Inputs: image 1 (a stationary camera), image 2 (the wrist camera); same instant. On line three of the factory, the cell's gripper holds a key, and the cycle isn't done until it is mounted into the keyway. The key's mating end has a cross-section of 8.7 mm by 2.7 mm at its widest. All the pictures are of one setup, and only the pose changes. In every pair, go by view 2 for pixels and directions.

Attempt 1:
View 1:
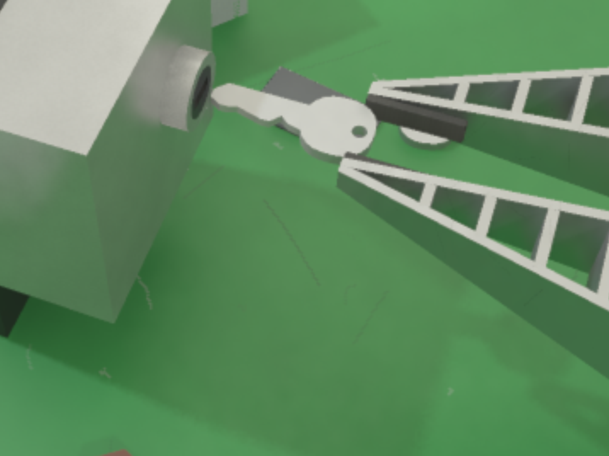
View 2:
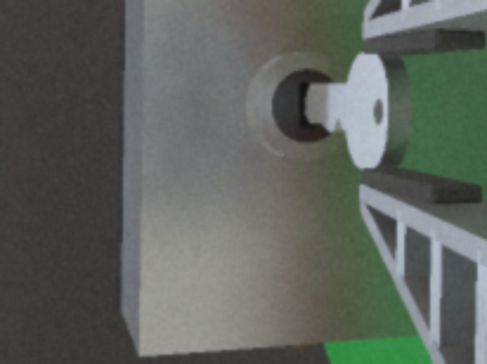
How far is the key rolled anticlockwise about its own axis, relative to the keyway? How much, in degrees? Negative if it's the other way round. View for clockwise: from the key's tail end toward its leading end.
0
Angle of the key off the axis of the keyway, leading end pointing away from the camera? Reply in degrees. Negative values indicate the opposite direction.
0
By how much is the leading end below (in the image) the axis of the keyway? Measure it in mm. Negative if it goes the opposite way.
0.0
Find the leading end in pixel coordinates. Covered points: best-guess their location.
(312, 106)
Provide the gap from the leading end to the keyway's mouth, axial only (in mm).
3.1

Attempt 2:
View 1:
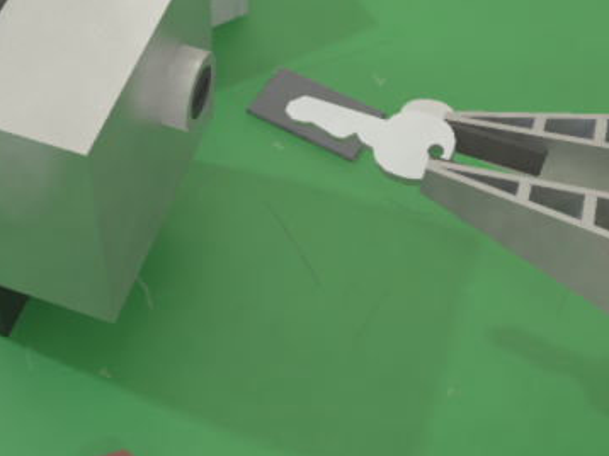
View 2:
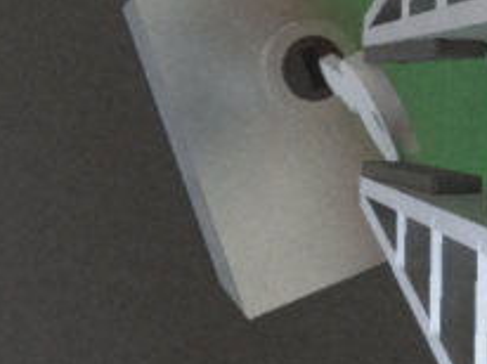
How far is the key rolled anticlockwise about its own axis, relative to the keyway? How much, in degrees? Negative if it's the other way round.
+9
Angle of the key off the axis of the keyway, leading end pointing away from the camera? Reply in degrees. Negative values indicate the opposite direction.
+4
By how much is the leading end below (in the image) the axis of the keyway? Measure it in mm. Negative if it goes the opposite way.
+1.3
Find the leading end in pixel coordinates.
(331, 74)
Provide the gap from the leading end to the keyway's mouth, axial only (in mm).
23.9
